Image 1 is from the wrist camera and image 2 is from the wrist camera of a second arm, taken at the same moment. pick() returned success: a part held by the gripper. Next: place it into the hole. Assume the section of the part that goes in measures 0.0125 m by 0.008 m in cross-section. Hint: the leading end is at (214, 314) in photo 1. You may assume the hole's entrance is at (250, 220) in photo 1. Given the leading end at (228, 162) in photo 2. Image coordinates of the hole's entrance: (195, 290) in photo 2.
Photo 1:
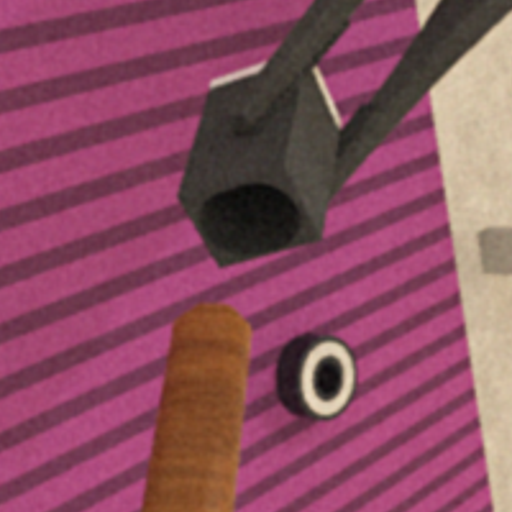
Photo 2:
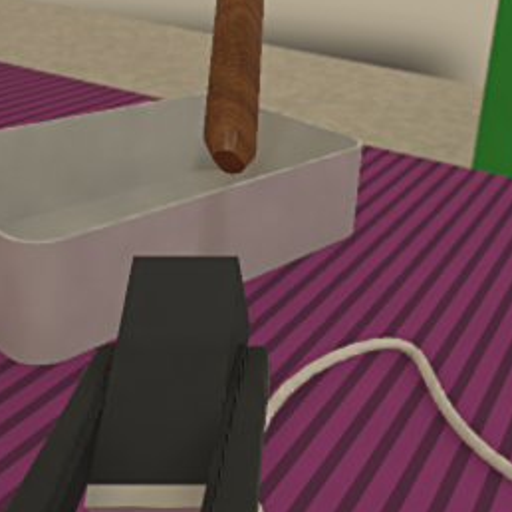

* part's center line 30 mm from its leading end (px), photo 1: (195, 454)
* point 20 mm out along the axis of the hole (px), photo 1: (233, 293)
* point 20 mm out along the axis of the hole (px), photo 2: (208, 195)
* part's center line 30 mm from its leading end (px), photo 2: (237, 47)
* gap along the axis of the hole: 28.4 mm
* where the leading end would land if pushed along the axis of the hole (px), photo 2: (213, 291)
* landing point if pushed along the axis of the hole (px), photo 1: (240, 207)
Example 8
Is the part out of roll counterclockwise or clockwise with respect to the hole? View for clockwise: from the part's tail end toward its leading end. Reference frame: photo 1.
clockwise
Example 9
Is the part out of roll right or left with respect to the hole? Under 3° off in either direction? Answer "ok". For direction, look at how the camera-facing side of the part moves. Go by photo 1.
right
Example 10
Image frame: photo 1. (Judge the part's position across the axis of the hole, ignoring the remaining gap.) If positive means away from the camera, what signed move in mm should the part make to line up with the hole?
+2.0 mm
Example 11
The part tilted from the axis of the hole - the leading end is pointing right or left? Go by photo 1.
left
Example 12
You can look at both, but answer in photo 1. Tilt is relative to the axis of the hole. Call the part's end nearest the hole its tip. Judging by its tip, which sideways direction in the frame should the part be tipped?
Right
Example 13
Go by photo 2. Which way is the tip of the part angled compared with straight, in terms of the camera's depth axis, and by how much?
Away from the camera, 3°
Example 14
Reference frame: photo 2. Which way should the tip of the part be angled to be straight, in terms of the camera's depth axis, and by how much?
Toward the camera, 3°
